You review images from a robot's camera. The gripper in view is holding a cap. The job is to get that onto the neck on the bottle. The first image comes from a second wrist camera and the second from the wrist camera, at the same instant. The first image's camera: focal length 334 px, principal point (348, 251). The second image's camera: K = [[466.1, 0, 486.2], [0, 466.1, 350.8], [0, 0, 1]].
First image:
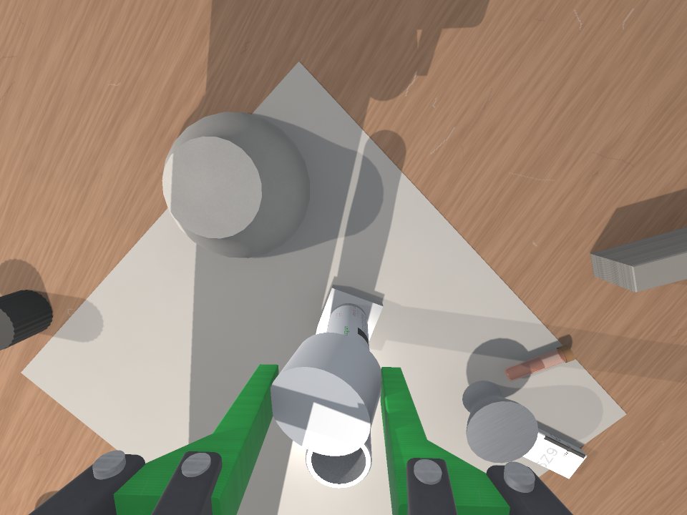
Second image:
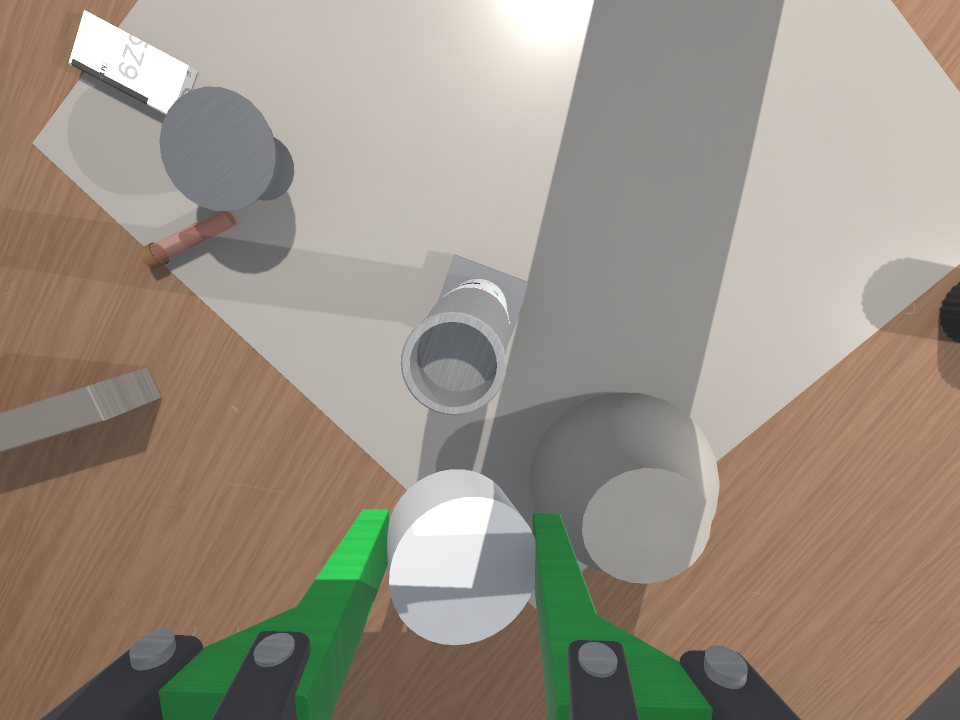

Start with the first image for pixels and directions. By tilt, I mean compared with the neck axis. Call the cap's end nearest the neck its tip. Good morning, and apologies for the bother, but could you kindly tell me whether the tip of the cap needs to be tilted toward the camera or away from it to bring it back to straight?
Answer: Away
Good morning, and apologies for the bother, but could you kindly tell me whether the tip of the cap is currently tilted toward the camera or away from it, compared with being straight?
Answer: Toward
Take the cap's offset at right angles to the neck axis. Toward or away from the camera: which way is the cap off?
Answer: Toward the camera
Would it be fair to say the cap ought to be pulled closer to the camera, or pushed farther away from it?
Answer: pushed
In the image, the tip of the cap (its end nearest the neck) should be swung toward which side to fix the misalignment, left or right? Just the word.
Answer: left
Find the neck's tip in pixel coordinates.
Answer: (338, 461)
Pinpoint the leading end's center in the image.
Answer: (337, 372)
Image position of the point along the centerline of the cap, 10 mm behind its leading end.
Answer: (325, 396)
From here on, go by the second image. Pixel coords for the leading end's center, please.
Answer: (452, 531)
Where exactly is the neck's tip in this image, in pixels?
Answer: (453, 365)
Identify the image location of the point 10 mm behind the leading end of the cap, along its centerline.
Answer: (460, 555)
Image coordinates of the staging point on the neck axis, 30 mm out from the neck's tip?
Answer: (432, 413)
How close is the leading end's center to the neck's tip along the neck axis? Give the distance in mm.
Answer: 5 mm
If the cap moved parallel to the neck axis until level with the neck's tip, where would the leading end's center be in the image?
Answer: (454, 519)
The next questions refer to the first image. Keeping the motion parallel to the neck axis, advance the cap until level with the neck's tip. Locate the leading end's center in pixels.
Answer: (338, 363)
